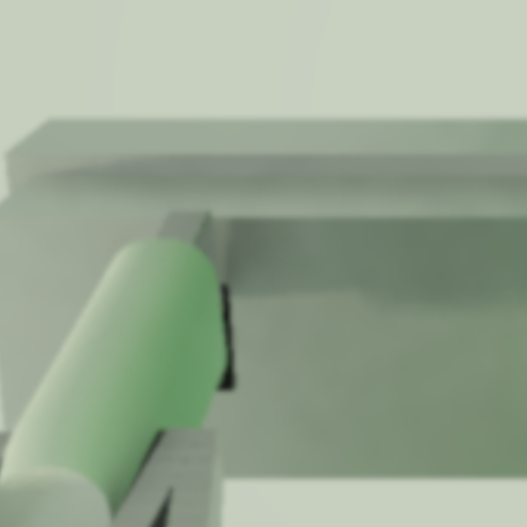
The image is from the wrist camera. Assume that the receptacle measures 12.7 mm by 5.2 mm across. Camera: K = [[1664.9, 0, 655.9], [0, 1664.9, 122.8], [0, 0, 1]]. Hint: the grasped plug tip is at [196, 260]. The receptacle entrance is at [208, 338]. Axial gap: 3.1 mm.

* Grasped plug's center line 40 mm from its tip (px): [93, 475]
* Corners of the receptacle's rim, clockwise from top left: [180, 283], [229, 283], [236, 391], [188, 391]
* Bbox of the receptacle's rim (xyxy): [180, 283, 236, 391]
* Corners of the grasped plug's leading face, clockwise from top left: [168, 210], [211, 209], [223, 310], [181, 311]
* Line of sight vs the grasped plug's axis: 30°
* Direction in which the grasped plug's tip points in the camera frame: [-0.04, -0.38, 0.93]
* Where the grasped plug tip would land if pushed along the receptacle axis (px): [203, 250]
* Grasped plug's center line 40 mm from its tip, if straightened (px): [77, 426]
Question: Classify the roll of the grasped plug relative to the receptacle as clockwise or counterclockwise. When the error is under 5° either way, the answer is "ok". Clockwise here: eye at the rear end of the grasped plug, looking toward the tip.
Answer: ok
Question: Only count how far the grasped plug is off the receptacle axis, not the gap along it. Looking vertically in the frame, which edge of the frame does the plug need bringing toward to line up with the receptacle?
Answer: The bottom edge
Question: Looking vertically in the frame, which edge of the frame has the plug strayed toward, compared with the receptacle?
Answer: The top edge
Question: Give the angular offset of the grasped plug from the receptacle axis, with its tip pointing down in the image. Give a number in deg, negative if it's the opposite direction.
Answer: -7
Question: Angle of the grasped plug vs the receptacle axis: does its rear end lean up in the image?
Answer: No
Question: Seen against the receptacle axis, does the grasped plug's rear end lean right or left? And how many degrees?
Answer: Right, 1°
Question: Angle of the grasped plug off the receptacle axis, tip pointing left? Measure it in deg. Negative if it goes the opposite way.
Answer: +1
